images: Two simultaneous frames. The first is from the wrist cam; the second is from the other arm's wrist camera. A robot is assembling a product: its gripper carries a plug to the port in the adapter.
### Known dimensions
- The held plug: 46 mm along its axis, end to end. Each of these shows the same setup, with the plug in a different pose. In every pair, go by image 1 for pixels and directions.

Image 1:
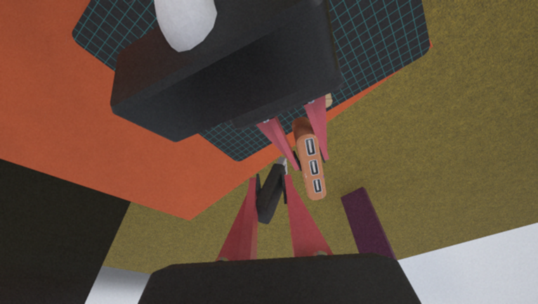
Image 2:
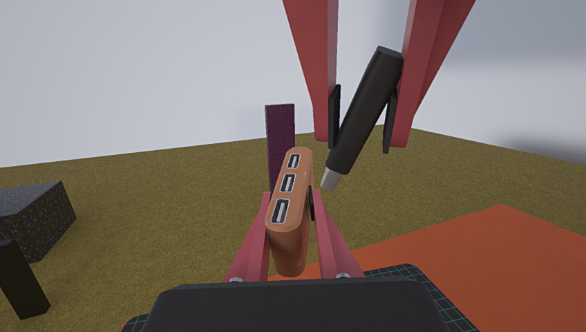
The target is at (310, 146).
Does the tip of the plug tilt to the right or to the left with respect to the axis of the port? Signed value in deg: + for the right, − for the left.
20.3
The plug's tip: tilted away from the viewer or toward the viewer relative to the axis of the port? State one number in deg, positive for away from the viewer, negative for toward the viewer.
-0.7
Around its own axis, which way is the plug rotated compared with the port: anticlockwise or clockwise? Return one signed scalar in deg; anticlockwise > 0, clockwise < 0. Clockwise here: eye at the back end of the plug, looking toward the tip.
-8.8
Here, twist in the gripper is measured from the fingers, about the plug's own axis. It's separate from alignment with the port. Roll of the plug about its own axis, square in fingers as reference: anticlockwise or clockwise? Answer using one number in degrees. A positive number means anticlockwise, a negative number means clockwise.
0.8
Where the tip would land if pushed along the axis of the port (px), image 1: (281, 148)
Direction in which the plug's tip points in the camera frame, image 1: [0.34, -0.58, 0.74]

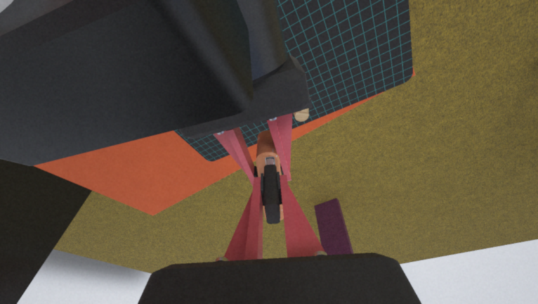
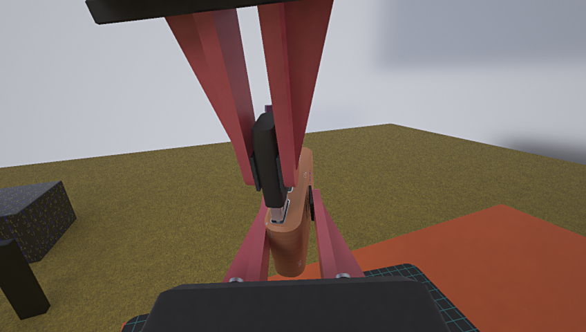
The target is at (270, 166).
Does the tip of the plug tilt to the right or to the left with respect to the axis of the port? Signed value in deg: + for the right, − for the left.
0.0
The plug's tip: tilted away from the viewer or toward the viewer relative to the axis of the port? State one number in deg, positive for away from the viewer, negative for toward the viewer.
0.0
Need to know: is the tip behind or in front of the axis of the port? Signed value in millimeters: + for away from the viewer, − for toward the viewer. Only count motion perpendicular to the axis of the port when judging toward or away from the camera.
0.0
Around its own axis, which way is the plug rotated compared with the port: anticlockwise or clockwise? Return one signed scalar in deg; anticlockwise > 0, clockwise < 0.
0.0
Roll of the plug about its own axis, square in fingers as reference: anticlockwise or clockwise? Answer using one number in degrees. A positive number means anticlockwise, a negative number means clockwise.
0.0
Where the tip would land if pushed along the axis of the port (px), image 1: (270, 166)
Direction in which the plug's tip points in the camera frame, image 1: [0.01, -0.52, 0.86]

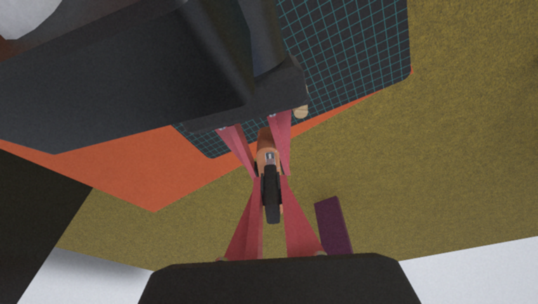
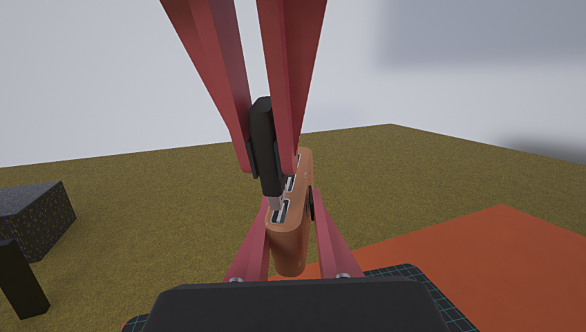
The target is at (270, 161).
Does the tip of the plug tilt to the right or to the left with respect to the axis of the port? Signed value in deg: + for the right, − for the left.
0.0
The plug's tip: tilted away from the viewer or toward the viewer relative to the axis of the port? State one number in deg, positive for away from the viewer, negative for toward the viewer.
0.0
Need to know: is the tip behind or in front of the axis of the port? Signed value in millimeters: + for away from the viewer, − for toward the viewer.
0.0
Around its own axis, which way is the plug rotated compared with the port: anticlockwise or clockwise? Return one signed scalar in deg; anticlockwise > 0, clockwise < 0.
0.0
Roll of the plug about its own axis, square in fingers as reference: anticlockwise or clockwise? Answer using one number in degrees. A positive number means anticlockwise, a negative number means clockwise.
0.0
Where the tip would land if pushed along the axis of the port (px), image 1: (270, 161)
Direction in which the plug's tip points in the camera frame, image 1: [0.01, -0.53, 0.85]
